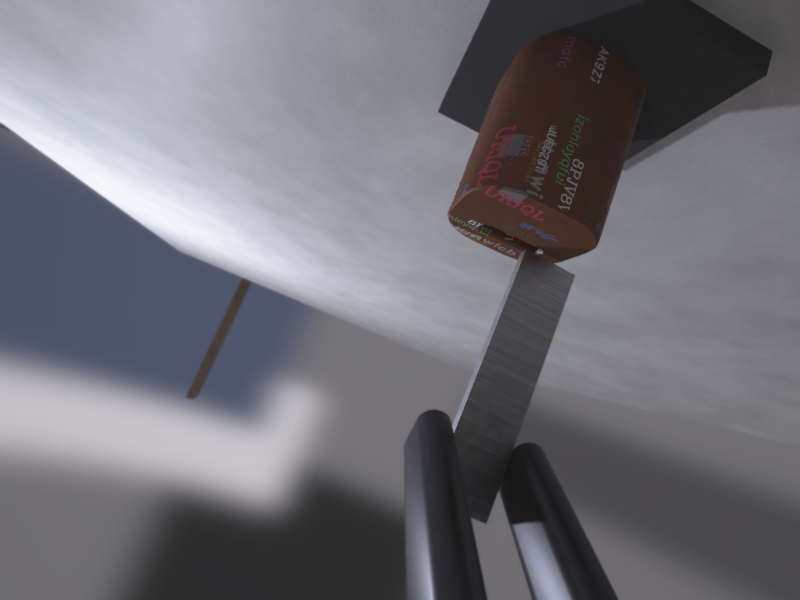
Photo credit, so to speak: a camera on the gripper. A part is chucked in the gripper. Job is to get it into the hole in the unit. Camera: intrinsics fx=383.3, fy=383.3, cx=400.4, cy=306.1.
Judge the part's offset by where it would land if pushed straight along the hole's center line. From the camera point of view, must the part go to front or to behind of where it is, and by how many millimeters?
To front, 4 mm
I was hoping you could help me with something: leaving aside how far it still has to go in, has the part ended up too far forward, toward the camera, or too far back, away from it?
back
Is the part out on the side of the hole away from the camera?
Yes
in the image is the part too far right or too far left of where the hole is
too far right
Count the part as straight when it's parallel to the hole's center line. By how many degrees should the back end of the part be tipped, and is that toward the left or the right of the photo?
2°, toward the right.
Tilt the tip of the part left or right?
Left
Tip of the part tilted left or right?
Right
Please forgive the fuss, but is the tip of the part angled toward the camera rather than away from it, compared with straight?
No
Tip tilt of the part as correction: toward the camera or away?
As correction, the tip should be tilted 4° toward the camera.
